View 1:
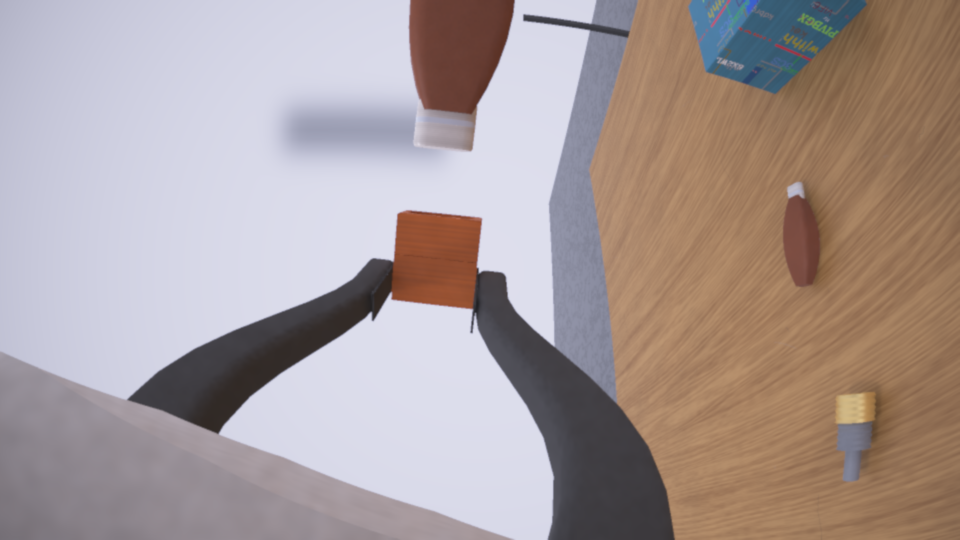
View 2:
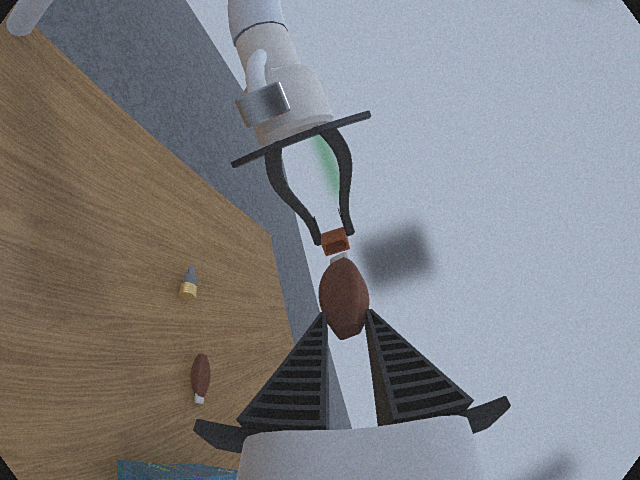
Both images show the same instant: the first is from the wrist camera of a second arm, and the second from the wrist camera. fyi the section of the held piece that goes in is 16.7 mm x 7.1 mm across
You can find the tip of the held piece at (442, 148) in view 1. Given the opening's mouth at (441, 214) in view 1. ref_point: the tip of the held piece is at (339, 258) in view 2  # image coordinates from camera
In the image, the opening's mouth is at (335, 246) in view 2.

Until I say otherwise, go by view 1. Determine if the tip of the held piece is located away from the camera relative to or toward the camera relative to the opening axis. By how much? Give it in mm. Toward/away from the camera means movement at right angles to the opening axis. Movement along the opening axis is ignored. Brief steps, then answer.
View 1: leading end at (442, 148), opening at (441, 214)
View 2: leading end at (339, 258), opening at (335, 246)
Let g be the gap along the axis, d the offset away from view 1's camera, and s the offset to the right in view 1
s ≈ -1.6 mm
In view 1 it looks 18.4 mm out along the axis: 1.0 g + 0.08 d = 18.4
In view 2 it looks 9.3 mm out along the axis: 0.44 g + 0.85 d + 0.3 s = 9.3
Solving: g = 18.2 mm, d = 2.1 mm
So: 2.1 mm away
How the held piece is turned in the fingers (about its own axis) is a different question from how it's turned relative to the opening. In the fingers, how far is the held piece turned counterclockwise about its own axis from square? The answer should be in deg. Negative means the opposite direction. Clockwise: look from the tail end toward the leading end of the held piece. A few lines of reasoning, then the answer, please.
Across its leading end, its midline runs from (414, 145) to (470, 151)
Square in the fingers, that would run from (417, 147) to (469, 150)
So it's rolled about 25° counterclockwise
So: 25
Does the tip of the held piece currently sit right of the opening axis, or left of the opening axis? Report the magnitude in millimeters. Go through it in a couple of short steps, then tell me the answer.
Leading end at (442, 148), opening at (441, 214)
Gap along the axis ≈ 18.3 mm
Pushed straight in, it lands at (436, 213)
Its miss has a component of 5.8 px left
Scale that way ≈ 3.6 px/mm
Offset = 5.8 / 3.6 = 1.6 mm
So: 1.6 mm left
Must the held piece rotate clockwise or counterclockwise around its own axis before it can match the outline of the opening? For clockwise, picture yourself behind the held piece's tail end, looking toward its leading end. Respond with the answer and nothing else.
Clockwise
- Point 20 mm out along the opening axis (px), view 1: (449, 142)
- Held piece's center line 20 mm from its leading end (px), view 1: (451, 80)
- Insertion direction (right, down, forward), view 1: [-0.11, 0.97, 0.20]
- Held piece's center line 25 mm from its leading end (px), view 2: (341, 275)
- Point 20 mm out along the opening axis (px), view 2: (336, 257)
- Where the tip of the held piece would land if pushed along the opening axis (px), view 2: (338, 248)
